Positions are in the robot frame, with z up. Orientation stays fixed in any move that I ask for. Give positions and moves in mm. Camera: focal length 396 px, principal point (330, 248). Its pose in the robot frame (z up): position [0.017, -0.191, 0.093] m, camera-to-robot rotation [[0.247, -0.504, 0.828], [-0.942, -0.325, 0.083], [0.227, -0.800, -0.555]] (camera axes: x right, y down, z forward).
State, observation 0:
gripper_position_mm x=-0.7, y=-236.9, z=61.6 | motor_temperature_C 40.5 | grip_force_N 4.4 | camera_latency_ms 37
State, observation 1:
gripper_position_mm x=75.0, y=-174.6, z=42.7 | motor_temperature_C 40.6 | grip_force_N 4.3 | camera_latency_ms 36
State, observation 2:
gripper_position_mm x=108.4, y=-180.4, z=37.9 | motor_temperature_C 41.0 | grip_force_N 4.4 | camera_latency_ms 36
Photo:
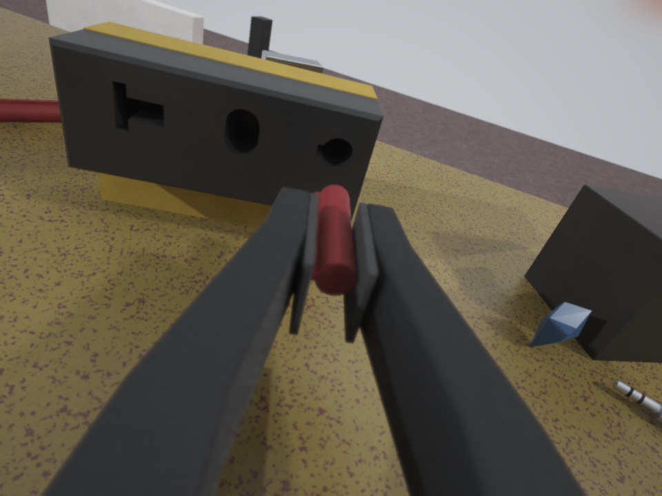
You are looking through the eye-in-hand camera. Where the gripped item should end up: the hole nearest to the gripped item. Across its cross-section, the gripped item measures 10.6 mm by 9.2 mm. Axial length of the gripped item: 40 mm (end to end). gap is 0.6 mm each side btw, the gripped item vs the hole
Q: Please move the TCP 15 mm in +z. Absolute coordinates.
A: x=108.4, y=-180.4, z=52.9

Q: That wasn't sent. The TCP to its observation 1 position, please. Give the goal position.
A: x=75.0, y=-174.6, z=42.7

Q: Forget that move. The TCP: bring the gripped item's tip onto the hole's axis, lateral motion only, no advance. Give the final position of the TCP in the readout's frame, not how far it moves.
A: x=108.2, y=-179.8, z=46.7

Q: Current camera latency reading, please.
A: 36 ms
